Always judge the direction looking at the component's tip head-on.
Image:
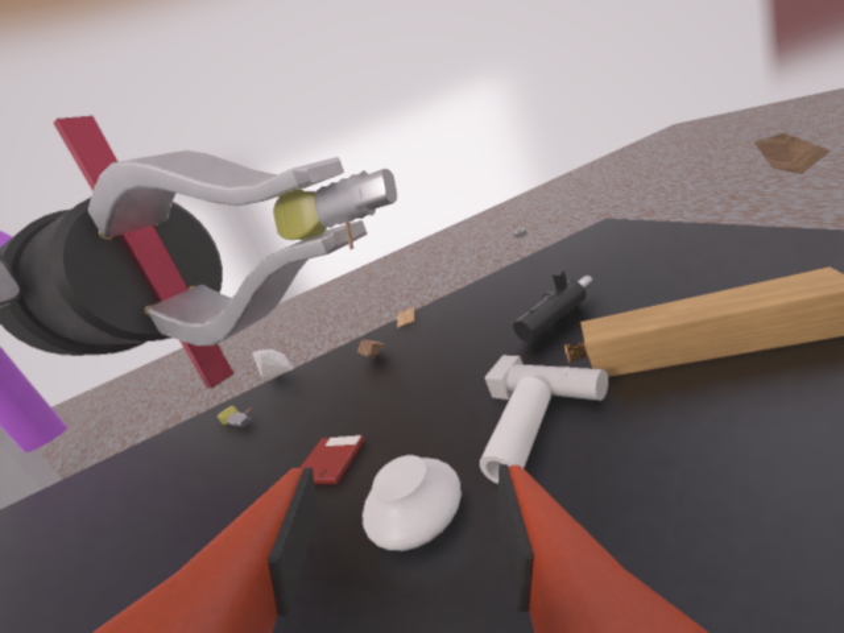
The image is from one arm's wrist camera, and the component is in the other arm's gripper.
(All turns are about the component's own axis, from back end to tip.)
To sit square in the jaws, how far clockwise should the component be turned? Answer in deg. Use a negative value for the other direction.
-15.5

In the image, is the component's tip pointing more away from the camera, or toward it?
toward
